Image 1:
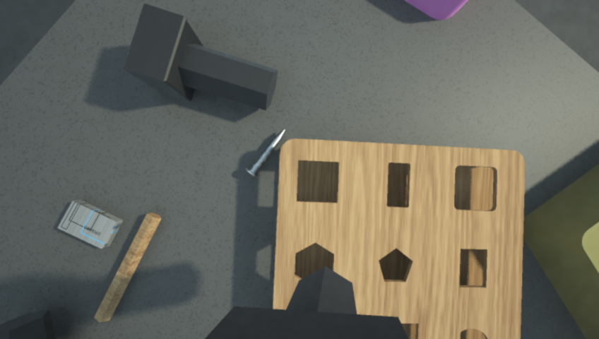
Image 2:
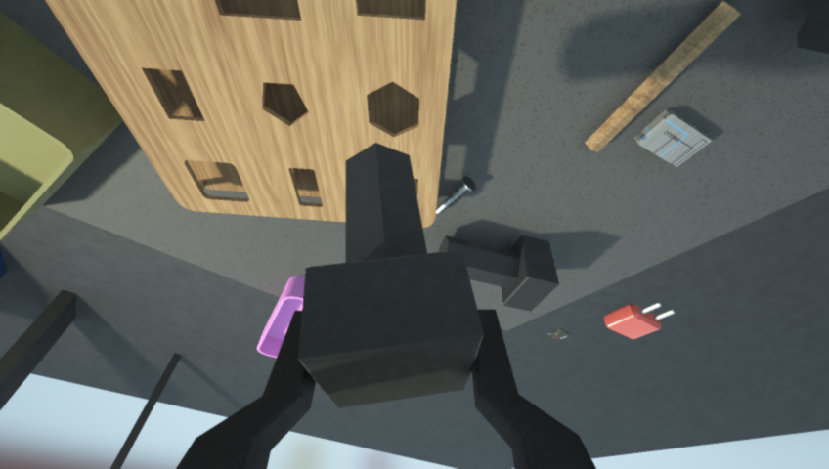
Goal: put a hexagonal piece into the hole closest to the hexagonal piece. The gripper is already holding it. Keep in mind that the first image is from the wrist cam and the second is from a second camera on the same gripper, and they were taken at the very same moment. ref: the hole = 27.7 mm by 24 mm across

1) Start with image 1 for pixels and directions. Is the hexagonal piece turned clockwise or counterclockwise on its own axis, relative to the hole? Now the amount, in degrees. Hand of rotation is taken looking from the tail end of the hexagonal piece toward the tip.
2.5° counterclockwise

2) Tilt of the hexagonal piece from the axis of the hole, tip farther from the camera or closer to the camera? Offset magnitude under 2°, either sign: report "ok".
Farther

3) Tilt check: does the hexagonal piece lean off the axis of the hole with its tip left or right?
Right

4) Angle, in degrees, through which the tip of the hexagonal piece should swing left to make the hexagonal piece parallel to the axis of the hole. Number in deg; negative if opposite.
+9.9
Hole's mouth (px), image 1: [314, 265]
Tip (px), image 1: [325, 297]
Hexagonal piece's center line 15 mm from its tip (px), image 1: [323, 314]
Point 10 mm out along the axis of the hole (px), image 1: [316, 271]
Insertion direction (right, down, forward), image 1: [-0.07, 0.02, 1.00]
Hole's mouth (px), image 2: [393, 111]
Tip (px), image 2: [379, 172]
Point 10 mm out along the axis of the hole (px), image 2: [390, 122]
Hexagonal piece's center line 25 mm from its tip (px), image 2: [383, 220]
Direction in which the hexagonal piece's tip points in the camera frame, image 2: [-0.14, -0.77, 0.62]
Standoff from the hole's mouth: 44 mm
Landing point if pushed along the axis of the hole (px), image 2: [393, 113]
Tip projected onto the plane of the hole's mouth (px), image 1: [314, 262]
